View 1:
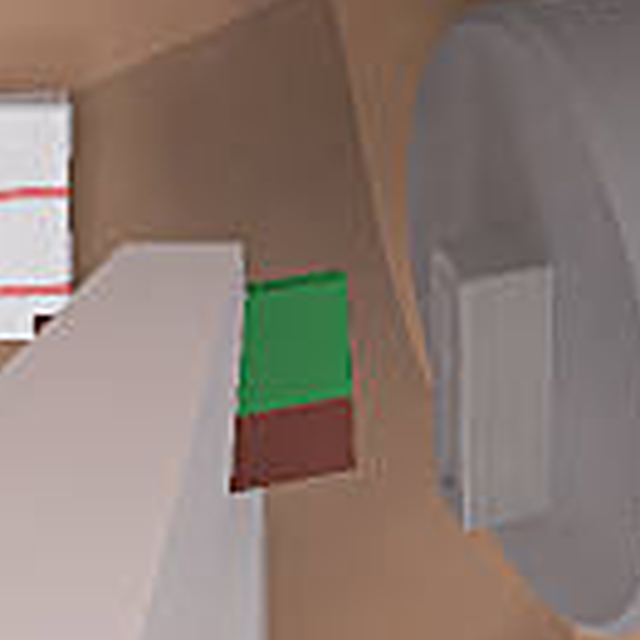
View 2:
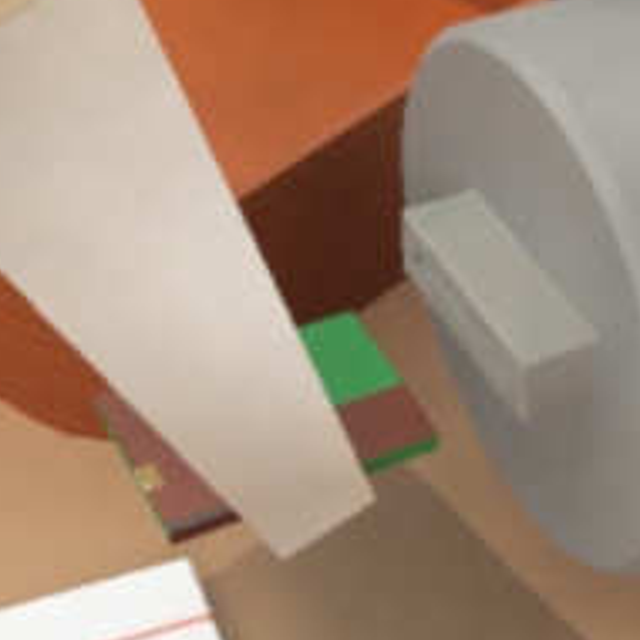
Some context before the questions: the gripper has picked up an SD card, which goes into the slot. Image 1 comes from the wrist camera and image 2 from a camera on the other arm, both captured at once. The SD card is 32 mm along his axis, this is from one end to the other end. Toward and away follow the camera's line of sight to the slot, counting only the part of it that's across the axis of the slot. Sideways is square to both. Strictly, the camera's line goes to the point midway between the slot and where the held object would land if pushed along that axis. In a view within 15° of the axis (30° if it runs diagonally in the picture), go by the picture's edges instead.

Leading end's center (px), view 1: (349,372)
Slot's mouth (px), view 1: (446,392)
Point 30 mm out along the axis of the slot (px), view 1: (160,448)
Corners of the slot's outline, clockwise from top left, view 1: (439,283), (450,296), (452,493), (443,479)
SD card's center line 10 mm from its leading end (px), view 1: (257,389)
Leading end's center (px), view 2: (395,377)
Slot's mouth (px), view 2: (459,314)
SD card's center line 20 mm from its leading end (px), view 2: (233,433)
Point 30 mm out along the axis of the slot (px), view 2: (215,395)
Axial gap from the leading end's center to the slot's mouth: 8.3 mm
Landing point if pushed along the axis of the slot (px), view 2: (458,355)
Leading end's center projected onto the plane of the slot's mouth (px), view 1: (423,357)
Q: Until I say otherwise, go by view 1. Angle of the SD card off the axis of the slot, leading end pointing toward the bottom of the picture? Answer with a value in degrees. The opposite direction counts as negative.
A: 0
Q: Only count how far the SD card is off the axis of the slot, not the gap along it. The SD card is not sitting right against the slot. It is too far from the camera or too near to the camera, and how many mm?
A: Too far from the camera, by 5.4 mm.
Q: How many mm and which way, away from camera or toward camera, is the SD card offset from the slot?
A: 5.4 mm away from the camera.
